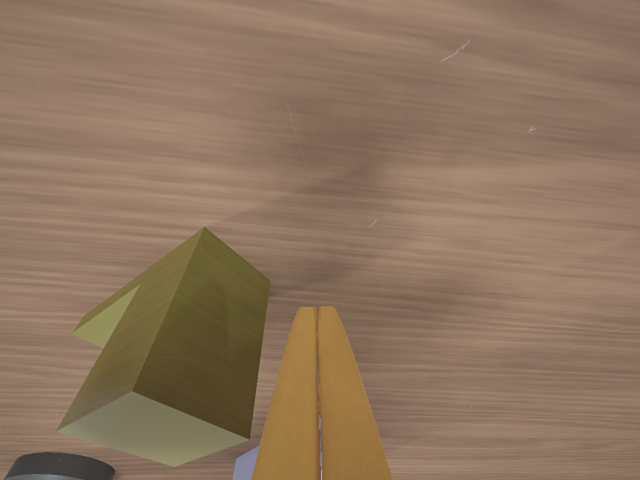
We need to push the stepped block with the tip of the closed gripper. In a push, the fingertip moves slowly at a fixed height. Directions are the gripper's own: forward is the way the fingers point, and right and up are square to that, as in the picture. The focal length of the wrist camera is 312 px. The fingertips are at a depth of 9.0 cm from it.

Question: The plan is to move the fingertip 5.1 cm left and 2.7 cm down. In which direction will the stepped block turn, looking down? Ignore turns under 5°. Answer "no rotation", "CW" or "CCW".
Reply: CCW

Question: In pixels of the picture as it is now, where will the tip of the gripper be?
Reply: (167, 368)

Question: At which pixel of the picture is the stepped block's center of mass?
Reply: (180, 333)
